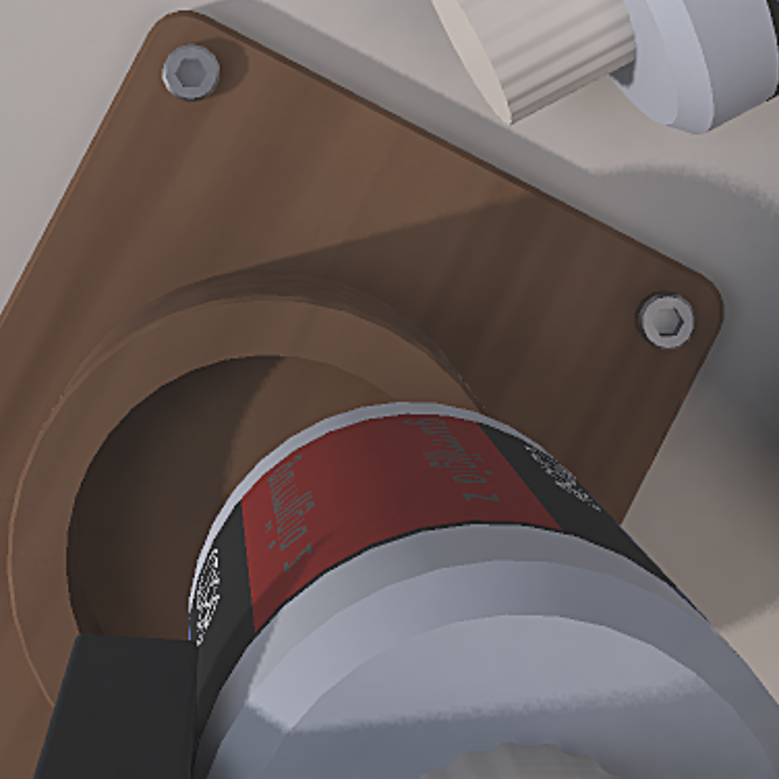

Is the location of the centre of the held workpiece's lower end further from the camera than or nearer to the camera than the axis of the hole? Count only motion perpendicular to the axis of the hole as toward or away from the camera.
Further

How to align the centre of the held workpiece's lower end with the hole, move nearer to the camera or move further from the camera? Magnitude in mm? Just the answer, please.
Nearer, 2.0 mm

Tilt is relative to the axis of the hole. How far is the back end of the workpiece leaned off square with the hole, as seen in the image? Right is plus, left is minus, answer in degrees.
2°

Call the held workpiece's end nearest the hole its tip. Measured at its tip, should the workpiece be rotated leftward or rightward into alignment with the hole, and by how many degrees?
Rightward, 2°
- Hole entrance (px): (268, 559)
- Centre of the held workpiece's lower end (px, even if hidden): (404, 613)
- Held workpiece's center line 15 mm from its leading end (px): (436, 696)
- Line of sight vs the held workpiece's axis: 21 deg
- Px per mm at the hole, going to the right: 11.9
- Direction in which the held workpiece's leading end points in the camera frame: [-0.04, 0.03, 1.00]
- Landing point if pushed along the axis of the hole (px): (390, 563)
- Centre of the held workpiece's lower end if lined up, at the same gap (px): (270, 608)
